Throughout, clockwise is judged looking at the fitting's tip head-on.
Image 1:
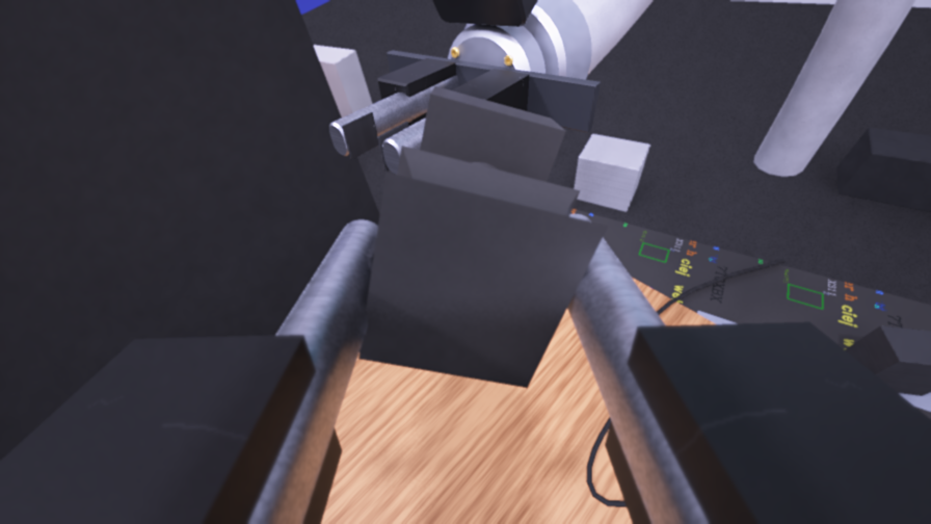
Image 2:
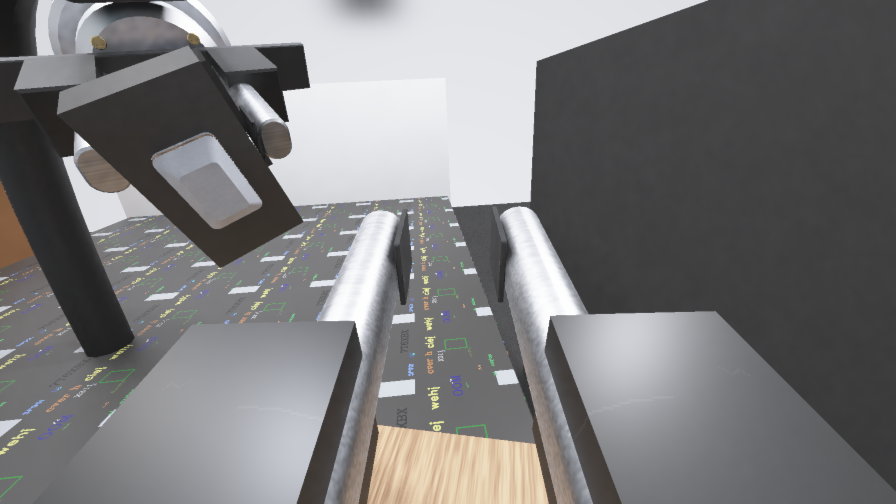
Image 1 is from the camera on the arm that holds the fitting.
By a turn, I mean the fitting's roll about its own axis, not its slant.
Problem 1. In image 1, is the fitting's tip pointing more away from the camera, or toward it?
away
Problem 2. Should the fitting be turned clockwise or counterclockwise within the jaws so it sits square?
clockwise
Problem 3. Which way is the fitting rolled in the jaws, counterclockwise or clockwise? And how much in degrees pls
counterclockwise, 16°
